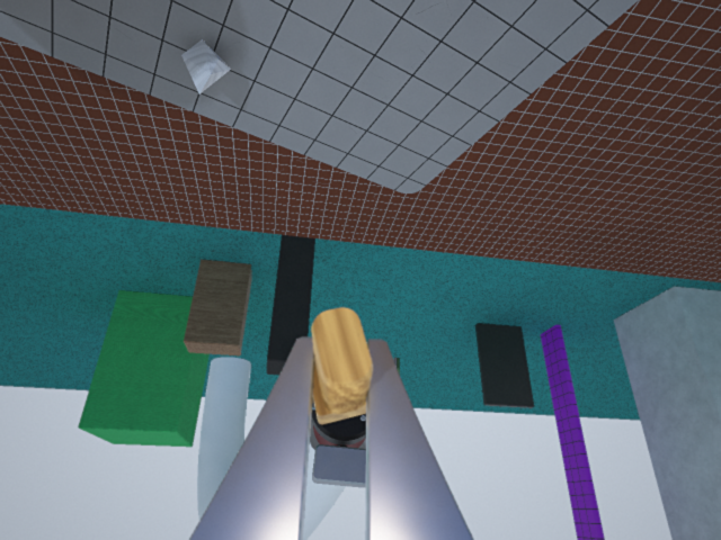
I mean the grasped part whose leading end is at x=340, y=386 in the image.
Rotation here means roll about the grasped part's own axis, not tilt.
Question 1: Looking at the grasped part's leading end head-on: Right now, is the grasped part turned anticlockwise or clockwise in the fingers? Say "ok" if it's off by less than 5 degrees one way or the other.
clockwise
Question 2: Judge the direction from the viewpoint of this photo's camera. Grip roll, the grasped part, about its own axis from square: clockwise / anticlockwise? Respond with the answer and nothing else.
anticlockwise
